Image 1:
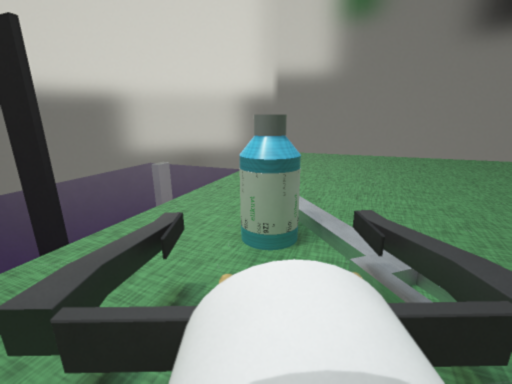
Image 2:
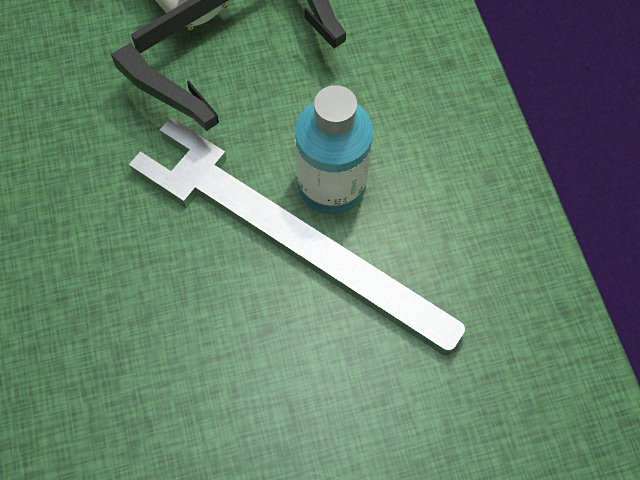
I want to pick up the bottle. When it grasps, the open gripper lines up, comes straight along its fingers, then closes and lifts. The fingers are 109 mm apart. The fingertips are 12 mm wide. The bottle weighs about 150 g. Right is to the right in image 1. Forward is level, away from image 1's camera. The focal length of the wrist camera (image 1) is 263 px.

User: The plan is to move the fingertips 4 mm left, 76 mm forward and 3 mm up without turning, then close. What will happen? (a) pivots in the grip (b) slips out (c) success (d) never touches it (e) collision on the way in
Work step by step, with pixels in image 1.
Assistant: Open fingertips: (201, 186) and (320, 185)
Their height above the table: 50 mm
Way in: clear.
The fingers overlap it by 28 mm from their tips.
Width at the pads: 53 mm
Once gripped, the pads press on it head-on.
Weight: about 150 g
Center of mass: (269, 189)
The pads can hold that.
Answer: c
